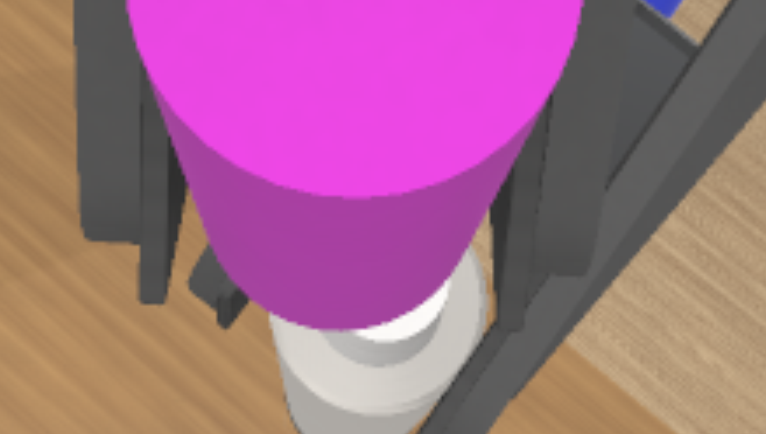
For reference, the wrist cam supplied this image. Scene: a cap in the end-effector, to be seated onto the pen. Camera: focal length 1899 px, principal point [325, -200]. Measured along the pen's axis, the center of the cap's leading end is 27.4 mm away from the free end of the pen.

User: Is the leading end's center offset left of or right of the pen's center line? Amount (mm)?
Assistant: left, 4 mm
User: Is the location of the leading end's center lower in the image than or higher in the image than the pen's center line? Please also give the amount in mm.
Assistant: 0 mm
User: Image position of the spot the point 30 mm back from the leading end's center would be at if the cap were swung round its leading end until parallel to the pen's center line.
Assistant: [348, 50]
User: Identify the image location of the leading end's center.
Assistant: [339, 188]
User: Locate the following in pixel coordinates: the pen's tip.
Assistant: [390, 253]
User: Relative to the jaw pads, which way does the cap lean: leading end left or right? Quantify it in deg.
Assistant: 0 degrees
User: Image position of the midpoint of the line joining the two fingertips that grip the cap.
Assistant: [336, 222]
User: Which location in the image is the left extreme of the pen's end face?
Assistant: [367, 253]
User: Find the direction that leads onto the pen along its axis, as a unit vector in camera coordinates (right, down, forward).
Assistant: [0.00, 0.36, 0.93]
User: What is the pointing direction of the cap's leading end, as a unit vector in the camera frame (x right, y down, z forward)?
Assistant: [0.00, 0.36, 0.93]
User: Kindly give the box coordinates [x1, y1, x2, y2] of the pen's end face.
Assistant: [367, 230, 413, 277]
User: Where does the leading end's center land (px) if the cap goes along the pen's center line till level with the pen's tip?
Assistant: [334, 259]
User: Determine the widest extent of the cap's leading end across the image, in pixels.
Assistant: 280 px
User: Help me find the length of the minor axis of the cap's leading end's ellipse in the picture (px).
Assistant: 276 px
